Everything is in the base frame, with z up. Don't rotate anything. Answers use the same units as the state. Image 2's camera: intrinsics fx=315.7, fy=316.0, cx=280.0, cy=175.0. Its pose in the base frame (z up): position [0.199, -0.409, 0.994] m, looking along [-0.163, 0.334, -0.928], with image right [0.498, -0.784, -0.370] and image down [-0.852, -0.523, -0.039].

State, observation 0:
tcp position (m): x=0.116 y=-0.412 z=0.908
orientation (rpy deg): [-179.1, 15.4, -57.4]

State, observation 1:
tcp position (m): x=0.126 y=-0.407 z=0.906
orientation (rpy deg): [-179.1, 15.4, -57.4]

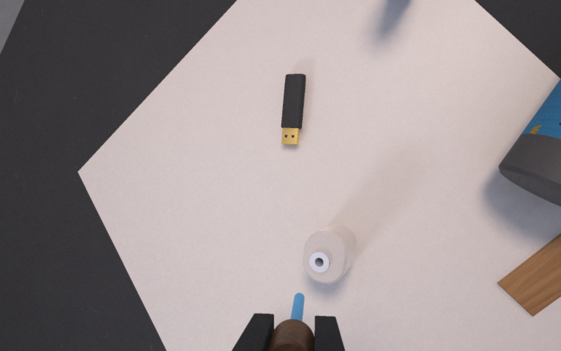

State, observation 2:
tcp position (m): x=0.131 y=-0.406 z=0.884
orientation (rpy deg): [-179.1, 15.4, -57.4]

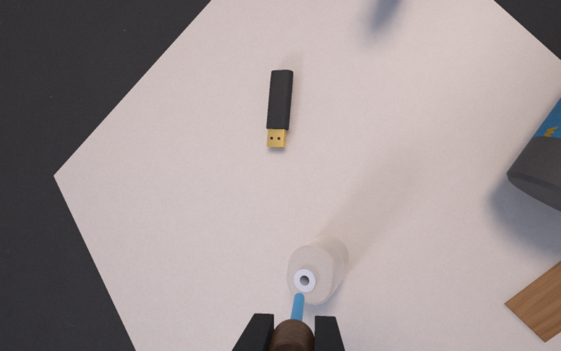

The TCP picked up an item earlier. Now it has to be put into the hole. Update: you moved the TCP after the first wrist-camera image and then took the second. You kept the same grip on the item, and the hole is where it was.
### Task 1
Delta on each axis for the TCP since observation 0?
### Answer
x=0.015 y=0.006 z=-0.024
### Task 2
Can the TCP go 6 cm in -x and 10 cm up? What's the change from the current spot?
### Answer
x=-0.060 y=0.000 z=0.100
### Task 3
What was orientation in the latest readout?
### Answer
[-179.1, 15.4, -57.4]
